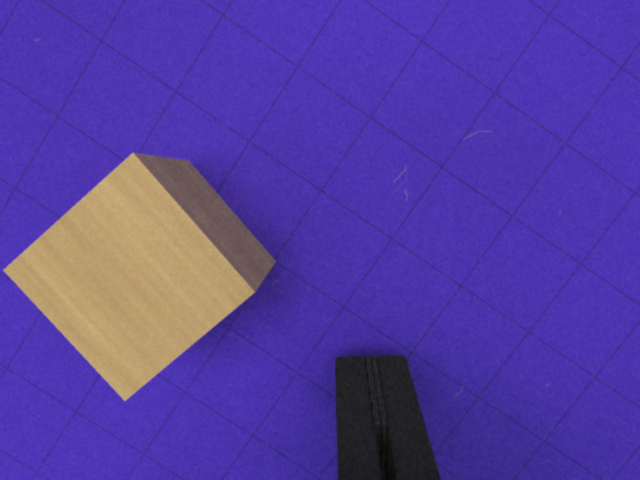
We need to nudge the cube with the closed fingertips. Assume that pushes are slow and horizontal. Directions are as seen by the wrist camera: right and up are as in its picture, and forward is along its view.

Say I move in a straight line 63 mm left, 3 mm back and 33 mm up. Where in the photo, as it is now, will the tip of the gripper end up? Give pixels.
(146, 271)

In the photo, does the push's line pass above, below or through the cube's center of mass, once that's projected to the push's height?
Below it

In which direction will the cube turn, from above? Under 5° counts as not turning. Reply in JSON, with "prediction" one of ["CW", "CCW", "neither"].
{"prediction": "CW"}

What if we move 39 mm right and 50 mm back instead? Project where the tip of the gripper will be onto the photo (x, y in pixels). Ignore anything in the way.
(612, 472)

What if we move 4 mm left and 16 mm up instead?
(357, 329)

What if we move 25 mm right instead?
(456, 386)
